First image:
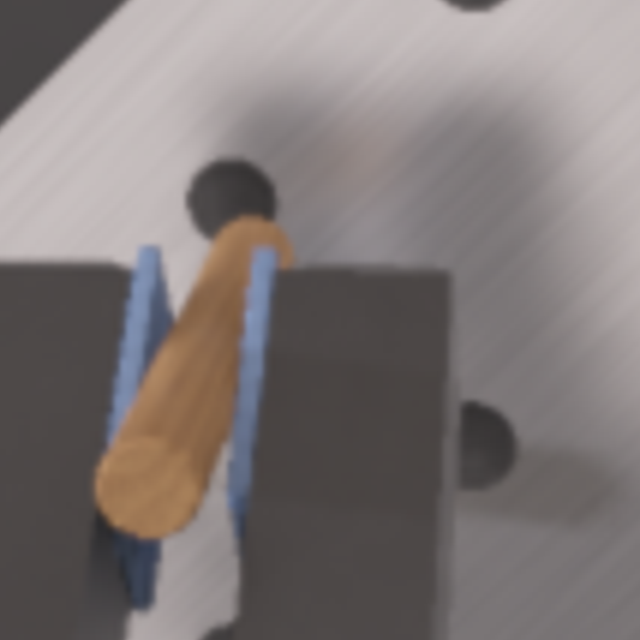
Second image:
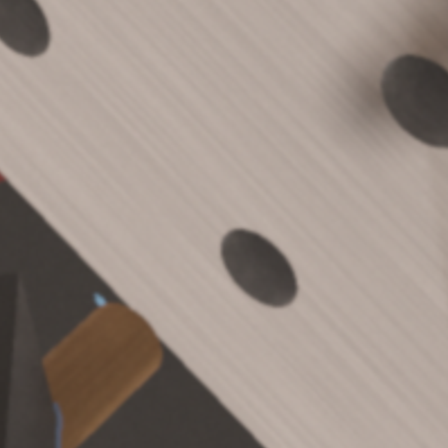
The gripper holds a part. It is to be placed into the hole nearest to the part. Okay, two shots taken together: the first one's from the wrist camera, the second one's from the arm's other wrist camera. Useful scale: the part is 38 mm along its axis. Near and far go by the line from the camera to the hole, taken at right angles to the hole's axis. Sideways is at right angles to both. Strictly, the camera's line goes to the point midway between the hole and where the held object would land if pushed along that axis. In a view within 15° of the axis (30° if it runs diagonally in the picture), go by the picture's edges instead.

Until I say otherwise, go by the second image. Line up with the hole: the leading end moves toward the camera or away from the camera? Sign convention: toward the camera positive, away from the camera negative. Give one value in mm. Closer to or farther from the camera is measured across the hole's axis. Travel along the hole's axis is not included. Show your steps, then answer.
The second image: leading end at (129, 335), hole at (258, 268)
The first image: leading end at (253, 256), hole at (231, 202)
Let g be the gap along the axis, d the offset away from the second image's camera, and s the offset downward in the second image
s ≈ -2.6 mm
In the second image it looks 8.6 mm out along the axis: 0.81 g + 0.58 d + 0.01 s = 8.6
In the first image it looks 3.4 mm across the axis (down is positive): -1.0 d - 0.01 s = 3.4
Solving: g = 13.1 mm, d = -3.4 mm
Answer: -3.4
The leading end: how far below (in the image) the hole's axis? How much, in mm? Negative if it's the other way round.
-2.6
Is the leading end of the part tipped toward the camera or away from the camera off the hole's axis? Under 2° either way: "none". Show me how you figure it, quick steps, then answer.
Leading end at (129, 335)
10 mm back along its center line: (31, 429)
If it were straight, that would be at (25, 435)
The difference has a component of 8.2 px toward the camera
At about 8.12 px/mm, that's 8.2 / 8.12 = 1.0 mm
Its back end leans asin(1.0 / 10) = 6° that way, so its leading end points away from the camera
Answer: away
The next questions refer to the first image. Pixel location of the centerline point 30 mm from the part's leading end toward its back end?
(176, 430)
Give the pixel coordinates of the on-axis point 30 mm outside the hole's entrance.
(119, 311)
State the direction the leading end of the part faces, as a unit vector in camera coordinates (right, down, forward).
[0.03, -0.22, 0.98]
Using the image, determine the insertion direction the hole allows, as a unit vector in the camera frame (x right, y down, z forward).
[0.09, -0.14, 0.99]
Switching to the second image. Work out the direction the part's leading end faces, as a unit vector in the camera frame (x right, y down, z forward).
[0.58, -0.50, 0.64]
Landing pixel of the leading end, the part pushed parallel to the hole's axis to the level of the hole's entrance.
(253, 218)
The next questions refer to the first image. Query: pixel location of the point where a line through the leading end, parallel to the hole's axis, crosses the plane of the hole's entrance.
(292, 213)
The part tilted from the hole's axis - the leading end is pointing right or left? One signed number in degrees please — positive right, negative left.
-4
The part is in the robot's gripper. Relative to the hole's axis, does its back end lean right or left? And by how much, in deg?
right, 4°
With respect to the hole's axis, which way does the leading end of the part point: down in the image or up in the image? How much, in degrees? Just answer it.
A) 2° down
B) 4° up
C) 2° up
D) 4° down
B
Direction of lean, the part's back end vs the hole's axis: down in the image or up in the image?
down
